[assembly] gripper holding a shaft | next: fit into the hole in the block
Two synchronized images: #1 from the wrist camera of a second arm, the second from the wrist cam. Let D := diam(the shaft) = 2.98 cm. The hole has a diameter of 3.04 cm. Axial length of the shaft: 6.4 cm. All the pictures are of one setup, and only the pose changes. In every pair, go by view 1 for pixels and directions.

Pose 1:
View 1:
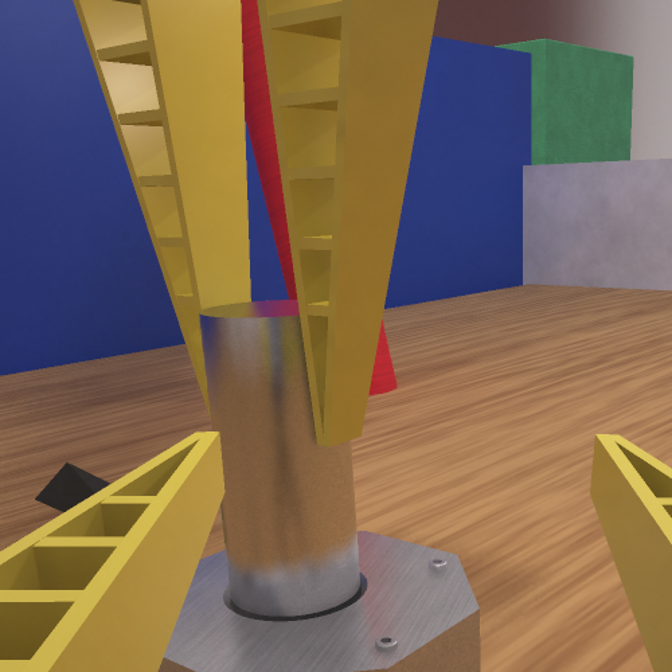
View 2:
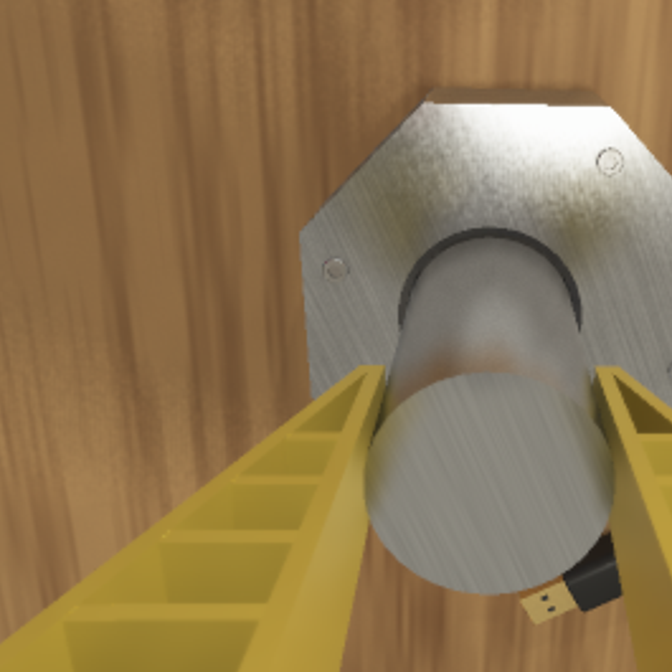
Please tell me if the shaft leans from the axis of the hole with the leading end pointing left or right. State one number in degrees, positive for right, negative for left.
0
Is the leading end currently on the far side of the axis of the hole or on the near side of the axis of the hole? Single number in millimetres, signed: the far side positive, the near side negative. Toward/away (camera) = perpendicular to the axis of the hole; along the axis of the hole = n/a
0.0
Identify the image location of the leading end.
(296, 587)
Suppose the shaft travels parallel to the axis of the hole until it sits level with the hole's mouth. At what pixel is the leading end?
(296, 588)
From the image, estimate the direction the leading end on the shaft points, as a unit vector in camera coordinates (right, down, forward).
[0.03, 0.95, 0.31]
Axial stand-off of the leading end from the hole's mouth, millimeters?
0.3 mm

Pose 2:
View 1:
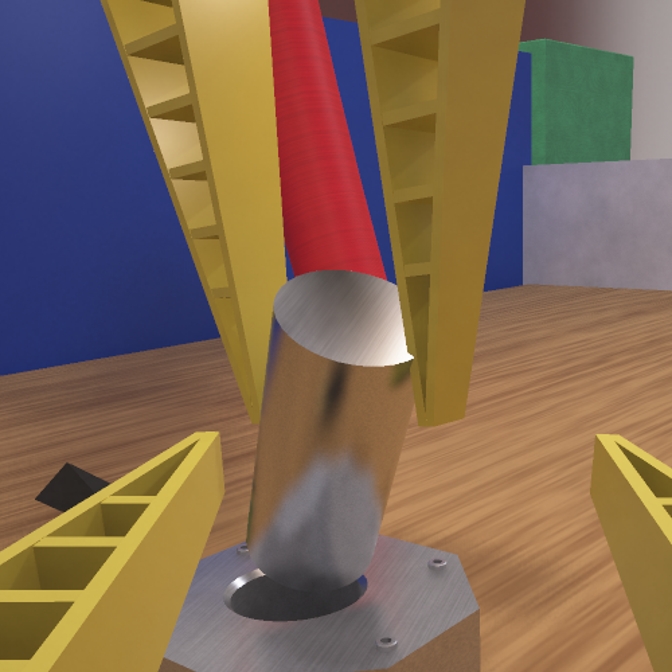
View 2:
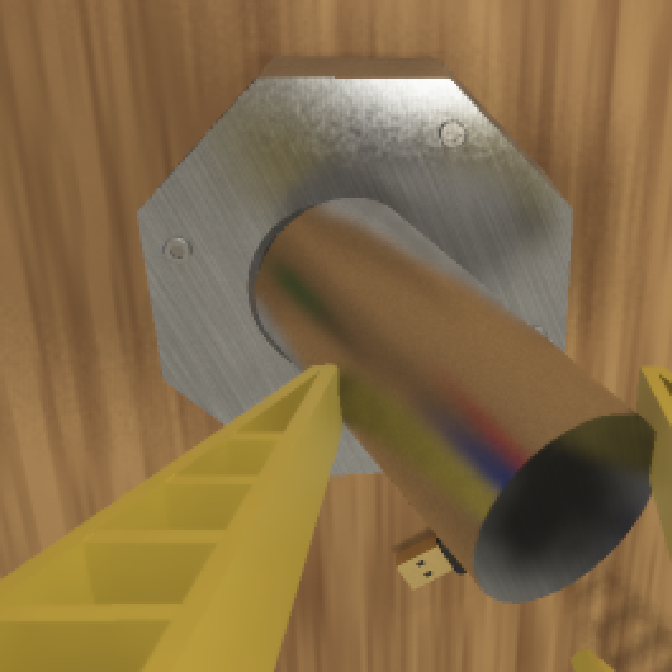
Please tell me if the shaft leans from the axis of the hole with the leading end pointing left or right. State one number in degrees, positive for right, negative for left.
-10
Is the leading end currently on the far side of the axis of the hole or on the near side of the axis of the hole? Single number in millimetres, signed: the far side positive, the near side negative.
3.9
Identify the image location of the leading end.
(310, 541)
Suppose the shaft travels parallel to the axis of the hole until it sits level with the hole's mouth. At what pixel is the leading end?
(314, 580)
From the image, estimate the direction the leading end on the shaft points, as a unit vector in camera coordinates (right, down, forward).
[-0.23, 0.70, 0.68]
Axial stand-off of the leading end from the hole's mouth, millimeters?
10.0 mm
